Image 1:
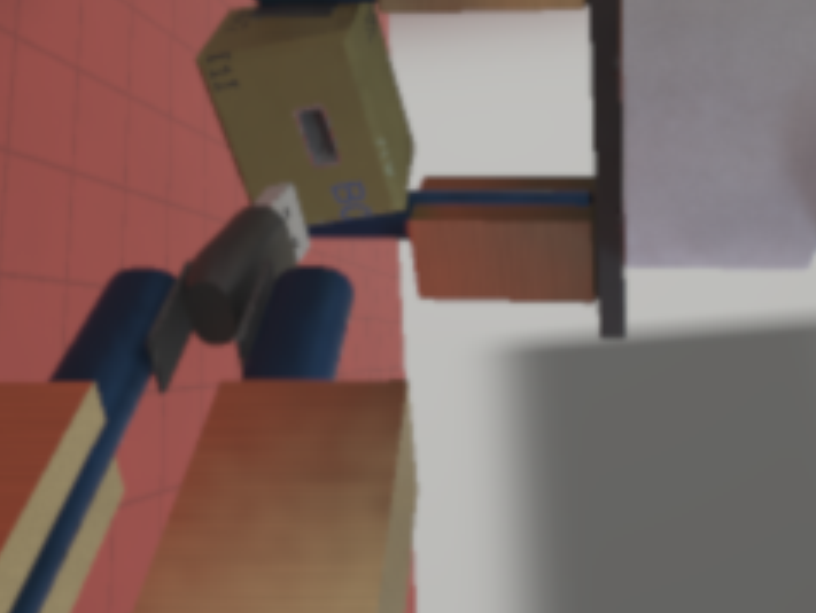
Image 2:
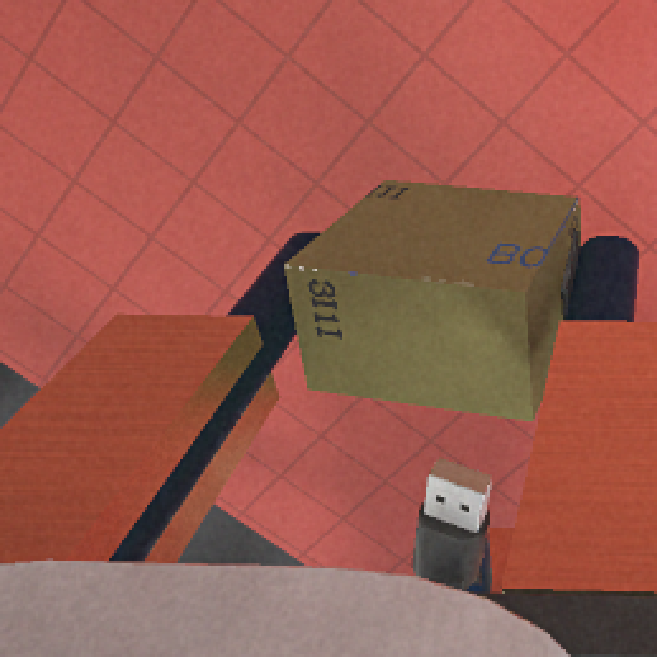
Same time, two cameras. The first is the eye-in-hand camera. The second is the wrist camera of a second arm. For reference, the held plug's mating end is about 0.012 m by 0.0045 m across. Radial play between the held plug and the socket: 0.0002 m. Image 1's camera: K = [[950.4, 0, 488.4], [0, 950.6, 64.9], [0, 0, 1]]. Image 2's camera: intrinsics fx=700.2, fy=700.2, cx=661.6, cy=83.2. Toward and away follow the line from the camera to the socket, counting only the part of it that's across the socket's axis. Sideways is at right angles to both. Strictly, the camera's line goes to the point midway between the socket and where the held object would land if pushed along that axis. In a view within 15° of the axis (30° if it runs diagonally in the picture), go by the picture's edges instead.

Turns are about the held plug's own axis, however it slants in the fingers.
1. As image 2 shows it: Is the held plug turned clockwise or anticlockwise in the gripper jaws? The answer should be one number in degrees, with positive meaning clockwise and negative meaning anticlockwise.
11
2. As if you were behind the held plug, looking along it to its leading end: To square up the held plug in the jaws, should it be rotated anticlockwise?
no
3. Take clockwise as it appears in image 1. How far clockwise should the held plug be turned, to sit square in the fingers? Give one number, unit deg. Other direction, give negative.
11
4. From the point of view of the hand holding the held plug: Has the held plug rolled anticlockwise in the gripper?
yes
